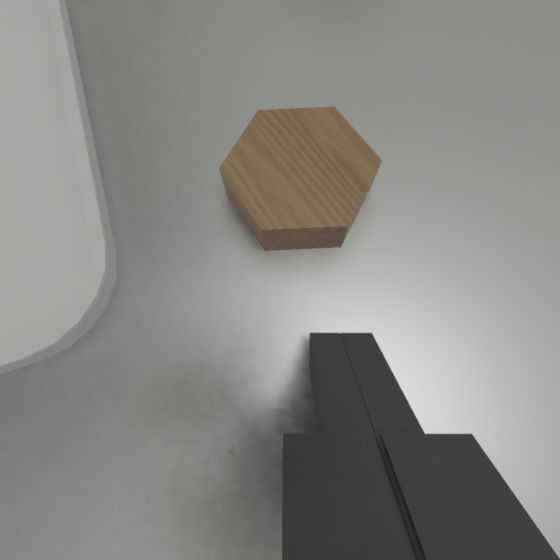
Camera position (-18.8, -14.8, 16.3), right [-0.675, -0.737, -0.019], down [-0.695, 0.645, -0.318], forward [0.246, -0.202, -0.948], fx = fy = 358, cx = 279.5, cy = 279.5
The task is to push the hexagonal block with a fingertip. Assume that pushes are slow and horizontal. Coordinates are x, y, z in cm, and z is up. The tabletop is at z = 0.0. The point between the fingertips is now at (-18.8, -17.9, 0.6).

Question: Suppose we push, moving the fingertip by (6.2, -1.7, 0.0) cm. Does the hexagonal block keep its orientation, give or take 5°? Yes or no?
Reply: No

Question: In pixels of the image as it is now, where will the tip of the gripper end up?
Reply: (272, 230)

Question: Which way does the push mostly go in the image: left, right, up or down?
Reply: up

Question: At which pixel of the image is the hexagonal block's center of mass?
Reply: (299, 178)
